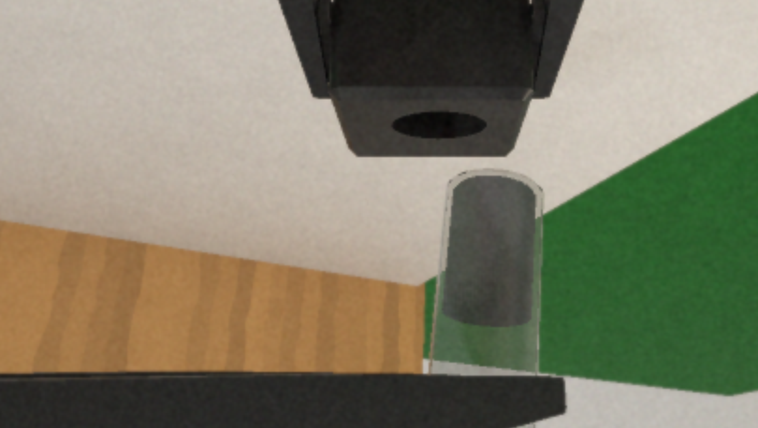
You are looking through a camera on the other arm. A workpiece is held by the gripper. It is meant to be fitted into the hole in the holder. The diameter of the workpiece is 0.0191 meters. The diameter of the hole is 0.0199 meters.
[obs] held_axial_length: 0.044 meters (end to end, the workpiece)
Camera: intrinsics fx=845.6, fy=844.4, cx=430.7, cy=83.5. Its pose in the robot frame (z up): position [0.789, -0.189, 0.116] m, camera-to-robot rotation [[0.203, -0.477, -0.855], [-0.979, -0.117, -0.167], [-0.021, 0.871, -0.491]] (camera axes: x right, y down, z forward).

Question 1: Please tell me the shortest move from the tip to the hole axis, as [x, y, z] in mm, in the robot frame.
[-8.6, 9.3, -0.9]
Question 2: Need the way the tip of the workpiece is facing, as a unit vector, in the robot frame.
[0.01, -0.08, -1.00]
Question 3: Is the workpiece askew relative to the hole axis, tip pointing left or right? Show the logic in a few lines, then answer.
Tip at [494, 186]
30 mm back along its center line: [484, 342]
If it were straight, that would be at [498, 346]
The difference has a component of 14.8 px left
At about 5.53 px/mm, that's 14.8 / 5.53 = 2.7 mm
Its back end leans asin(2.7 / 30) = 5° that way, so its tip points right
Answer: Right
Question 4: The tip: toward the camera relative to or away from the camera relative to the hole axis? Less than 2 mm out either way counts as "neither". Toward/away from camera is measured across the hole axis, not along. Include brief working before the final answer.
Tip at [494, 186], hole at [439, 125]
Gap along the axis ≈ 14.5 mm
Pushed straight in, it lands at [493, 116]
Its miss has a component of 8.8 px toward the camera
Scale that way ≈ 1.42 px/mm
Offset = 8.8 / 1.42 = 6.2 mm
Answer: Toward
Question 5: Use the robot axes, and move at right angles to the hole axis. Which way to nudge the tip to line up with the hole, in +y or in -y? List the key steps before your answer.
Move right ≈ -11.1 mm, along [0.24, -0.97, -0.01]
Move away from the camera ≈ 6.2 mm, along [-0.96, -0.24, -0.17]
y: -11.1 × -0.97 + 6.2 × -0.24 = 9.3 mm
Answer: +y
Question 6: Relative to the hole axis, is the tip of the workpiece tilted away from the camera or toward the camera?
Away
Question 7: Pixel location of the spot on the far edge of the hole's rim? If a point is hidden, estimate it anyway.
[440, 138]
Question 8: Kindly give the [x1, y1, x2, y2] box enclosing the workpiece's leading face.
[451, 168, 538, 203]
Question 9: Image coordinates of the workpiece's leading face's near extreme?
[496, 168]
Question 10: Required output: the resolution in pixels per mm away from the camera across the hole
1.4
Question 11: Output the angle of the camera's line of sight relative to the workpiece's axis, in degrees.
67
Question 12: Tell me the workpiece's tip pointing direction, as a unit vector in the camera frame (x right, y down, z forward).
[0.10, -0.86, 0.50]
